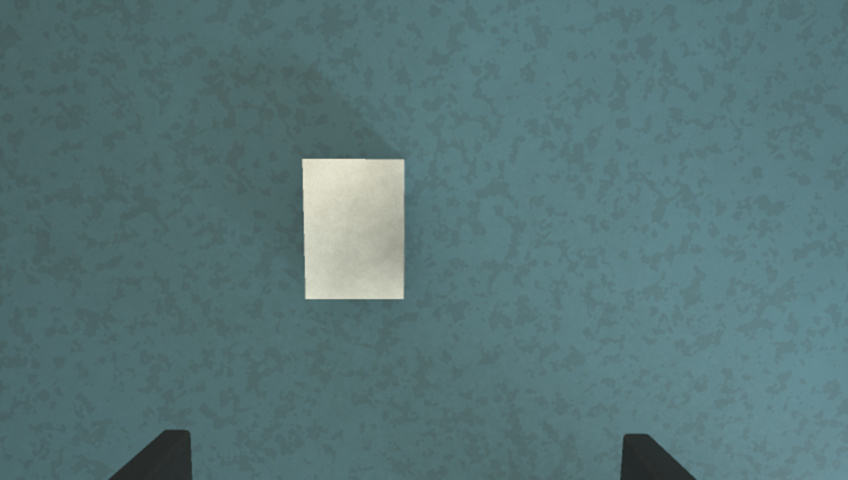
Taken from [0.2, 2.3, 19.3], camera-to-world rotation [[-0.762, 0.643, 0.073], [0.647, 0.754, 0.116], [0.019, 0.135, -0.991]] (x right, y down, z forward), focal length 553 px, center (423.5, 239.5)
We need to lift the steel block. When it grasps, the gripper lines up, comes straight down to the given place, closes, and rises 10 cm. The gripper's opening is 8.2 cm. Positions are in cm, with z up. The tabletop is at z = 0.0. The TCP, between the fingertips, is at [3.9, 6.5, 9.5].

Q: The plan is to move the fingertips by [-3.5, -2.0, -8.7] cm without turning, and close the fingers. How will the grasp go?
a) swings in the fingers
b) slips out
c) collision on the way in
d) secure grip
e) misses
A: c

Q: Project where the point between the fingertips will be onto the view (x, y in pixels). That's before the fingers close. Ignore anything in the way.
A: [451, 220]

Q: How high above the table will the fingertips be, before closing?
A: 0.8 cm
